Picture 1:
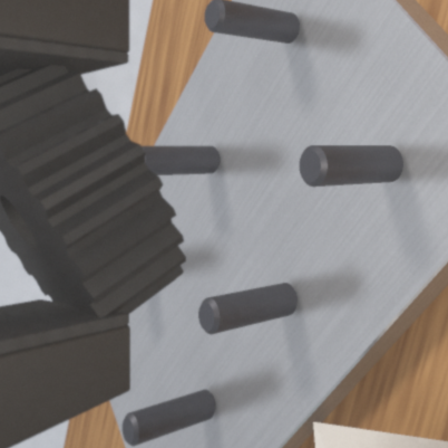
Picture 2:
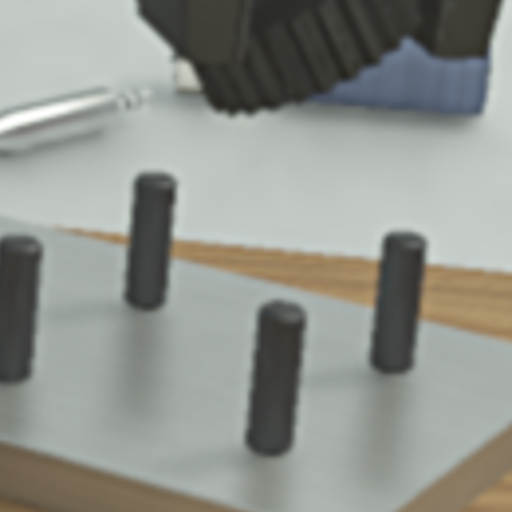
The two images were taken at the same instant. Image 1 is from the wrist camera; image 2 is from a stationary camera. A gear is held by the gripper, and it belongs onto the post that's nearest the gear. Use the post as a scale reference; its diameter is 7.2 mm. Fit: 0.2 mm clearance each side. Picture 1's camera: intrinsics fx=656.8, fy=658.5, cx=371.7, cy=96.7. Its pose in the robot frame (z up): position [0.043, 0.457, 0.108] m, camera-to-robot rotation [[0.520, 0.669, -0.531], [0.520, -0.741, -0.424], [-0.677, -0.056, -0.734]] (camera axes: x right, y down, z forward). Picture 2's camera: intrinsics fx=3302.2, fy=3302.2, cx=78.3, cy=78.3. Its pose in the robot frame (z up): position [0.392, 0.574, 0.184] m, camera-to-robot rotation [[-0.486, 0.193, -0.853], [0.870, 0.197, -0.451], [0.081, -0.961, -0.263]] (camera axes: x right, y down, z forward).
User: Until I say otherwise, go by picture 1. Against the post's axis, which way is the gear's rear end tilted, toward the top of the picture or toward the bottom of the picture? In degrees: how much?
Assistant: 29.3° down
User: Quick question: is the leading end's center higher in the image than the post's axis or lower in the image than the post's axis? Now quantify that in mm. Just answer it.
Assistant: 0.2 mm lower
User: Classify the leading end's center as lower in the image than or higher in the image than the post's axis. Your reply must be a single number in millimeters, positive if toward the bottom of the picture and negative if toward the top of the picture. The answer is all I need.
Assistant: 0.2
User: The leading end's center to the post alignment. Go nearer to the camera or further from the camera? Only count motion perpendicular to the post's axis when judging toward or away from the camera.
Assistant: further
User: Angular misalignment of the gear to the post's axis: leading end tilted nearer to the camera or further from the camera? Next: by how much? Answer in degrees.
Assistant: 6.7° nearer
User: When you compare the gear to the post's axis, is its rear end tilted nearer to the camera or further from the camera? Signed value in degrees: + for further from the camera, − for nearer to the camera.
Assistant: 6.7
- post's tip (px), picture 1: (309, 166)
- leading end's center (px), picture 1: (105, 173)
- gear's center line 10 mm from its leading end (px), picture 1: (29, 216)
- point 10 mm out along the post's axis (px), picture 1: (263, 167)
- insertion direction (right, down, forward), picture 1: [0.68, 0.06, 0.73]
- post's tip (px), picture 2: (283, 306)
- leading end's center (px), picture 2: (316, 56)
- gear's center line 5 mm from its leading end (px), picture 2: (301, 25)
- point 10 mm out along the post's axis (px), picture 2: (290, 239)
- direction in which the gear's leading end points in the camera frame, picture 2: [0.42, 0.86, 0.29]
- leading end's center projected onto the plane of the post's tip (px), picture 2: (289, 313)
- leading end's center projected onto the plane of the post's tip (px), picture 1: (321, 166)
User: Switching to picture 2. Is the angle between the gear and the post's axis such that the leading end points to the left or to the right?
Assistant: right
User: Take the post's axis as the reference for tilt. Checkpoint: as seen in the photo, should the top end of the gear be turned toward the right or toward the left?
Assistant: right
